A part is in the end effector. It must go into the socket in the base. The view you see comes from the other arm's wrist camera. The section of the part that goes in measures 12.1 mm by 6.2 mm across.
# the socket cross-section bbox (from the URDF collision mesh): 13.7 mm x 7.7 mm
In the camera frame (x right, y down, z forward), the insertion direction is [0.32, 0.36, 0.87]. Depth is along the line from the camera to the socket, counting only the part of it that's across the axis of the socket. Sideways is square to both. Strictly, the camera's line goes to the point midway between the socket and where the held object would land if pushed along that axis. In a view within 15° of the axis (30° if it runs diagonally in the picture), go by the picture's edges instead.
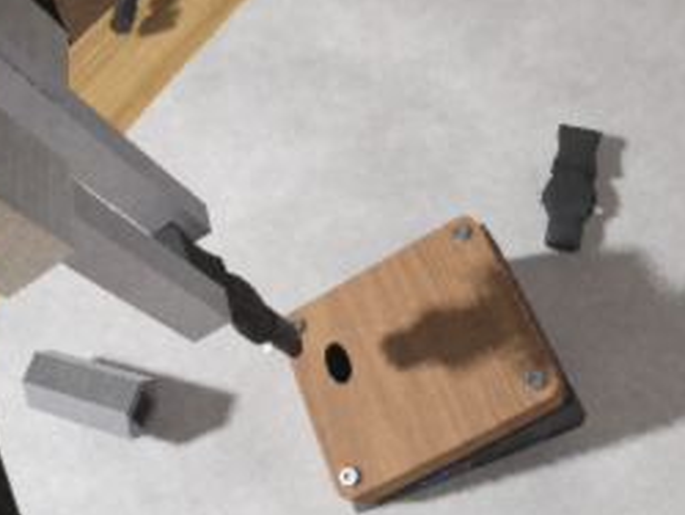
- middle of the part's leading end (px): [290, 339]
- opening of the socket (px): [338, 363]
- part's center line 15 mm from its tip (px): [259, 318]
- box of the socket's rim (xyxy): [324, 342, 352, 384]
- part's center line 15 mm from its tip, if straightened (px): [260, 320]
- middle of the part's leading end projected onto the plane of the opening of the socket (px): [332, 365]
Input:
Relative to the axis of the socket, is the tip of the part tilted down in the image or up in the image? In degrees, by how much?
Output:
1 degree down
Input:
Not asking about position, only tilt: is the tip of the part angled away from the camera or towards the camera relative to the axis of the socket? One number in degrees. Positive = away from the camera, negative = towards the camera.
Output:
-2
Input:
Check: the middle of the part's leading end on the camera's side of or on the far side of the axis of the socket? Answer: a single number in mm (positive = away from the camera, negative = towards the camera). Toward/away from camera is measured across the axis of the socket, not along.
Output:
1.0
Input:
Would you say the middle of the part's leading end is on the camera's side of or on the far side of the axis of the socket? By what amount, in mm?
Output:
1.0 mm to the far side
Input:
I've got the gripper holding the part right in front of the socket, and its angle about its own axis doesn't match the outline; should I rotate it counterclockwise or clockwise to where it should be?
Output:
Rotate it 7° clockwise.
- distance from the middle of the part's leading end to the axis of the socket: 1.7 mm
